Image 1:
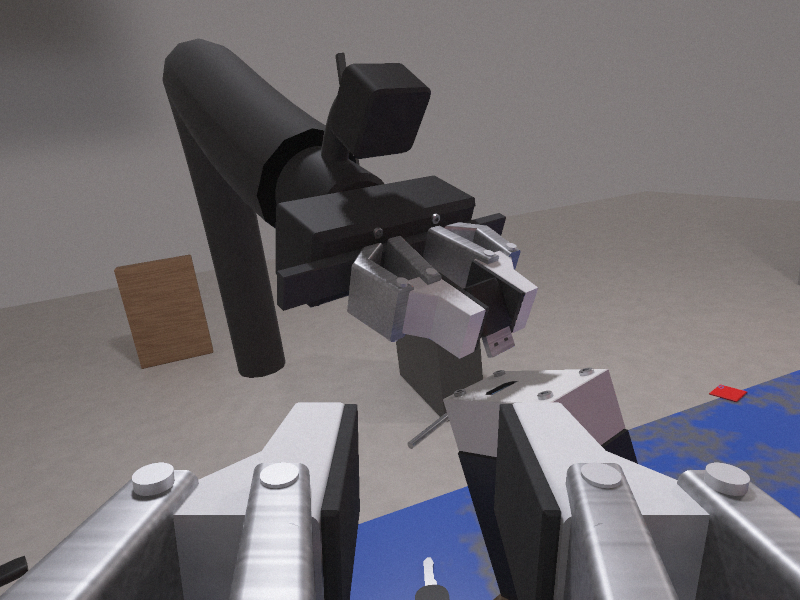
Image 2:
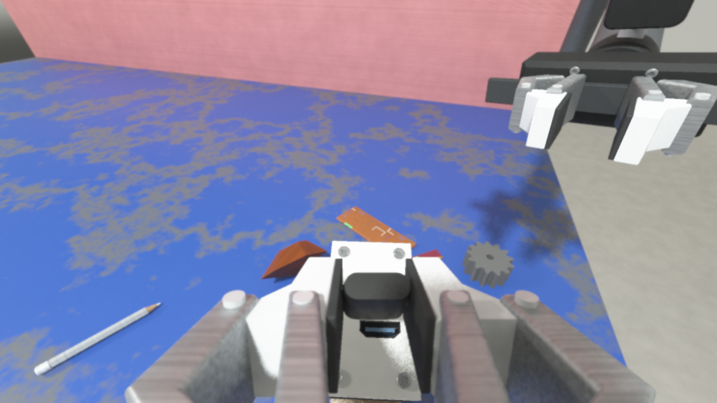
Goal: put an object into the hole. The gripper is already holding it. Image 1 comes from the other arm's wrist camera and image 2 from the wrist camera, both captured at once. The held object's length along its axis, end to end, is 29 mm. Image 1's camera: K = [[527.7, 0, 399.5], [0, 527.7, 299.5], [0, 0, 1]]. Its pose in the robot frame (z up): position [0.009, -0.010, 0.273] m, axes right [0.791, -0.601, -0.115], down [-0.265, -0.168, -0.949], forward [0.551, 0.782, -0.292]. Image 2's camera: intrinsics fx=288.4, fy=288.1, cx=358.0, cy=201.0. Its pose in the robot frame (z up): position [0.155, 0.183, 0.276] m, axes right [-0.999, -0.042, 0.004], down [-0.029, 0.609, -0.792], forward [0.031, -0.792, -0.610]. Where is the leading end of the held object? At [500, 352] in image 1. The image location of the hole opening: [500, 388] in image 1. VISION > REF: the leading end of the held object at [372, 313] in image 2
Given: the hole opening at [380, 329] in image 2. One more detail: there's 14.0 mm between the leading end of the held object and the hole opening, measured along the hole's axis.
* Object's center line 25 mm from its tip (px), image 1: [481, 293]
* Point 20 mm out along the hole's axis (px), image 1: [486, 340]
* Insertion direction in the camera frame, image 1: [0.29, 0.96, 0.04]
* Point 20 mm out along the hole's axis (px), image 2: [383, 316]
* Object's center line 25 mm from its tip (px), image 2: [376, 290]
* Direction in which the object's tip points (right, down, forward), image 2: [-0.01, 0.57, 0.82]
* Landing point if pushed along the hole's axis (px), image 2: [370, 322]
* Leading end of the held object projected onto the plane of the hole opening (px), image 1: [510, 385]

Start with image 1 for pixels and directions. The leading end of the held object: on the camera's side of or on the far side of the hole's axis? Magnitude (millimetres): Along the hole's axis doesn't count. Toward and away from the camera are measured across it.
Far side, 1 mm

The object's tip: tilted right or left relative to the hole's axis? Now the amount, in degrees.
Right, 0.8°

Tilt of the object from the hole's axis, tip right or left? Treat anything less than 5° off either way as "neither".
neither

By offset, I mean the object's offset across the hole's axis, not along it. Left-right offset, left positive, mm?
-4 mm

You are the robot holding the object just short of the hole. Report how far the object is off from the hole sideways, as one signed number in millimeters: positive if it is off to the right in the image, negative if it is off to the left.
+4 mm

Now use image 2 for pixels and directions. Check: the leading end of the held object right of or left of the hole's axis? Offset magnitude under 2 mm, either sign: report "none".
Left

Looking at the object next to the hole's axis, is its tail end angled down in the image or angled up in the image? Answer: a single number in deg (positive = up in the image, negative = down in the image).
0.0

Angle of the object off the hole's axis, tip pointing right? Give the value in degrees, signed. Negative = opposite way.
-1.1
